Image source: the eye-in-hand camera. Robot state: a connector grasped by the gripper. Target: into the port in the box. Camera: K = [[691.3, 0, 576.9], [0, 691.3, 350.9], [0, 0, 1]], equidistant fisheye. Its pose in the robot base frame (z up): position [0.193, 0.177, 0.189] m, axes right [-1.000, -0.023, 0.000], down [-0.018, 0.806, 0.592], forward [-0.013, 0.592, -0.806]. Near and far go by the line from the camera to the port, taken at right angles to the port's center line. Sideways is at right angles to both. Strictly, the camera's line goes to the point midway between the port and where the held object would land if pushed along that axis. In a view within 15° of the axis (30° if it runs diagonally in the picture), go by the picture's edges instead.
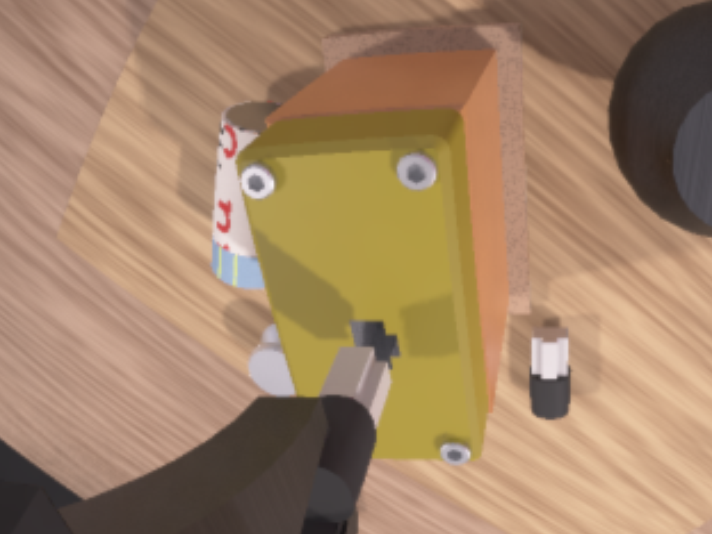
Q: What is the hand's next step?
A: It's lined up and straight, so guide it straight in.
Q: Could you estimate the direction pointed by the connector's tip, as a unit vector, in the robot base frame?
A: [0.00, 0.00, -1.00]
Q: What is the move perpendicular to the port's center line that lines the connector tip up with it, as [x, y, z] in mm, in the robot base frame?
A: [0.2, 0.2, 0.0]
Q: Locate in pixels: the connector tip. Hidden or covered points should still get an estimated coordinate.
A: [362, 371]
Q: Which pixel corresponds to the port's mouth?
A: [371, 345]
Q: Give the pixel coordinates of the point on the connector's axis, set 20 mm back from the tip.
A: [335, 442]
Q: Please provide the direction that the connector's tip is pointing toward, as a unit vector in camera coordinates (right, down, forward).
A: [0.00, -0.59, 0.81]
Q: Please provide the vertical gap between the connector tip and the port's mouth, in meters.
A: 0.0085 m
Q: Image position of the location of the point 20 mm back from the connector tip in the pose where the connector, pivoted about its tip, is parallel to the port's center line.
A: [335, 443]
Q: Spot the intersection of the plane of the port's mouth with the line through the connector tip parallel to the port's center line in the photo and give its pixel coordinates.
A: [372, 345]
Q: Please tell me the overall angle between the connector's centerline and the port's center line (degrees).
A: 0°
